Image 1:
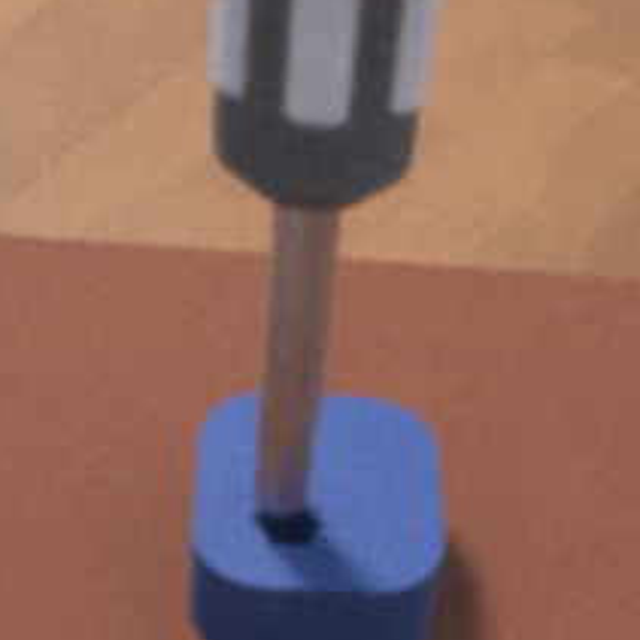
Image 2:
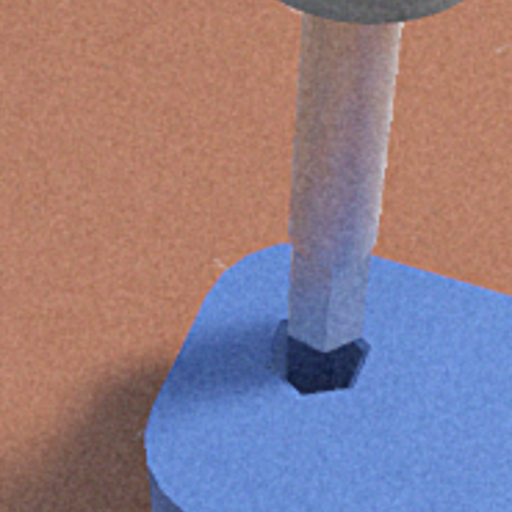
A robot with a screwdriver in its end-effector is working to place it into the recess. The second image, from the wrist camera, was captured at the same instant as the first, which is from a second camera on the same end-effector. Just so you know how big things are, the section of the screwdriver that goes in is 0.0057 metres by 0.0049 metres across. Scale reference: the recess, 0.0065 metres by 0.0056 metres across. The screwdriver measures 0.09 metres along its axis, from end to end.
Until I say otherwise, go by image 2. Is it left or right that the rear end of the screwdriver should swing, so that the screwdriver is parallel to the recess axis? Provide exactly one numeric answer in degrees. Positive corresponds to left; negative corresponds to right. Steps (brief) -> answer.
Leading end at (324, 320)
30 mm back along its center line: (352, 19)
If it were straight, that would be at (329, 12)
The difference has a component of 23.0 px right
At about 17.66 px/mm, that's 23.0 / 17.66 = 1.3 mm
Its rear end leans asin(1.3 / 30) = 2° that way, so its leading end points left
Answer: +2
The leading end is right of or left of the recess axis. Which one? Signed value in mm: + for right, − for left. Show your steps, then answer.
Leading end at (324, 320), recess at (316, 354)
Gap along the axis ≈ 2.7 mm
Pushed straight in, it lands at (323, 343)
Its miss has a component of 6.9 px right
Scale that way ≈ 14.82 px/mm
Offset = 6.9 / 14.82 = 0.5 mm
Answer: +0.5
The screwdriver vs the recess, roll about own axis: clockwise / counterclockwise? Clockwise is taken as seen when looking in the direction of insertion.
Counterclockwise
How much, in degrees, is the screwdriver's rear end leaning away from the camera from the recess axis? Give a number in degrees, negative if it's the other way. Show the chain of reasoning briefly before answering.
If it were straight, the screwdriver would be seen about 36° from end-on
It's seen about 35° from end-on
Its rear end leans 36 - 35 = 1° closer to the camera, so its leading end points farther from the camera
Answer: -1
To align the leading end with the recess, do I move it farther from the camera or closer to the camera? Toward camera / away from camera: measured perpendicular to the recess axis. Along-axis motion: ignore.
Closer
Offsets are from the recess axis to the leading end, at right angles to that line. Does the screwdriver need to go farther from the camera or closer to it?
Closer to the camera, by 0.9 mm.
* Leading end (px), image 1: (281, 499)
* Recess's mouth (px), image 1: (289, 520)
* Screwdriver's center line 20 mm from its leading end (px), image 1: (296, 332)
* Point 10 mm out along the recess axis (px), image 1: (297, 445)
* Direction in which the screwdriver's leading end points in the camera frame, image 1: [-0.11, 0.77, 0.62]
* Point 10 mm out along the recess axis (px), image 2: (318, 265)
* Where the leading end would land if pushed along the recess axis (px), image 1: (279, 518)
